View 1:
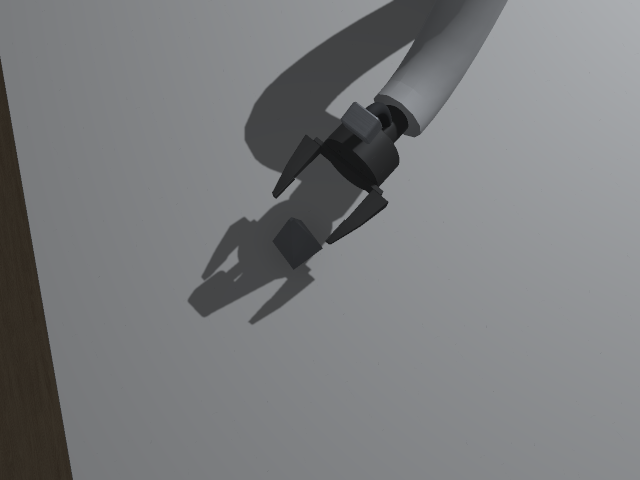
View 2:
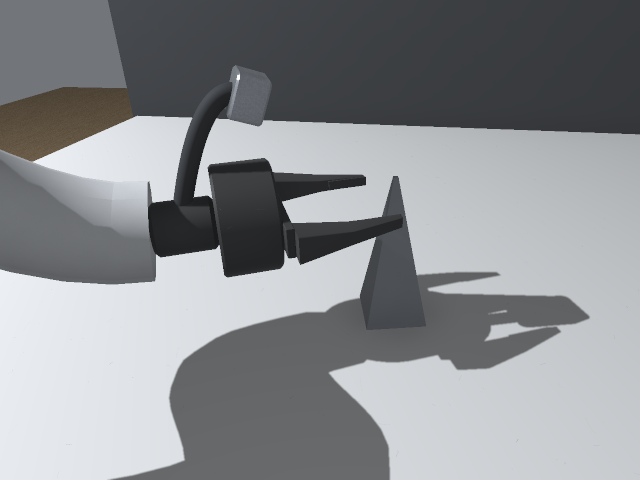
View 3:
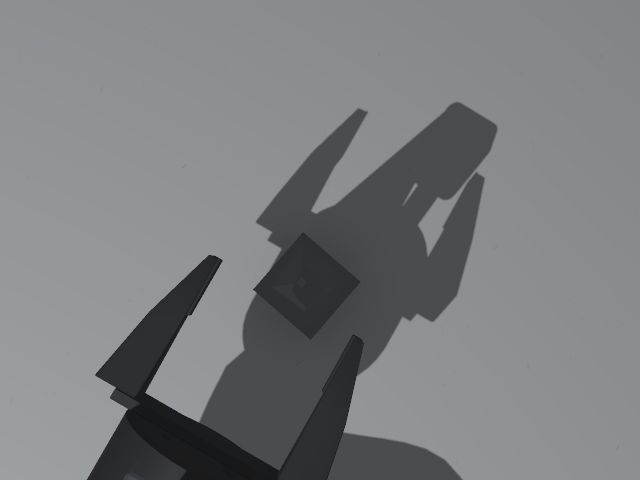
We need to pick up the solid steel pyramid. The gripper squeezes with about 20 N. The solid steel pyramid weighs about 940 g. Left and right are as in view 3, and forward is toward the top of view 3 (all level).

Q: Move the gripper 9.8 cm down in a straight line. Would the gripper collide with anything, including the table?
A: Yes
